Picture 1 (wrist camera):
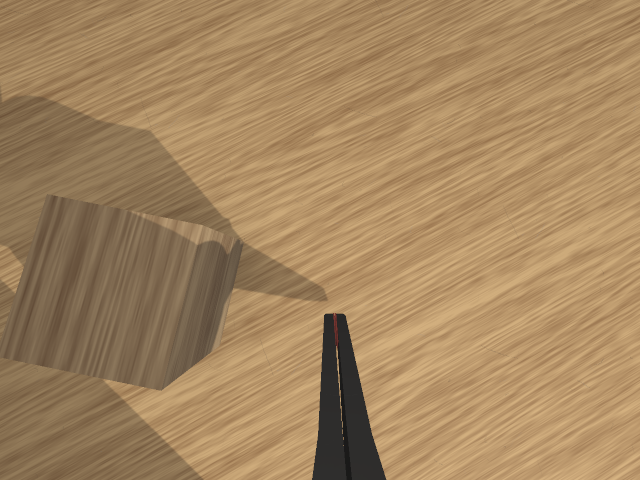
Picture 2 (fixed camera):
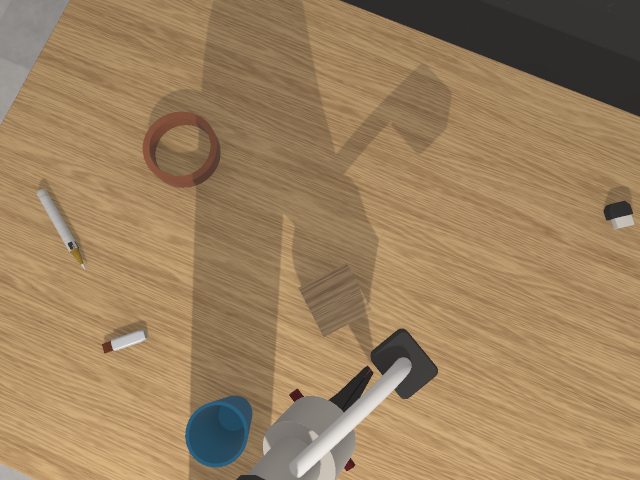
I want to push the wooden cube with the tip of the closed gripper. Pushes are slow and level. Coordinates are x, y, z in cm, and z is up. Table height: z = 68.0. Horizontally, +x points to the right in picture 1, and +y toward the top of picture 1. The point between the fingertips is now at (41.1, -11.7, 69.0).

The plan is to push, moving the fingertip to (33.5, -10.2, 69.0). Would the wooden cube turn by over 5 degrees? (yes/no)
no

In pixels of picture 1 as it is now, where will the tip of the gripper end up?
(196, 289)

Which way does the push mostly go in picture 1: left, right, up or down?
left

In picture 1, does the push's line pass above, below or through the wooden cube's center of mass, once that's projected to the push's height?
Through it
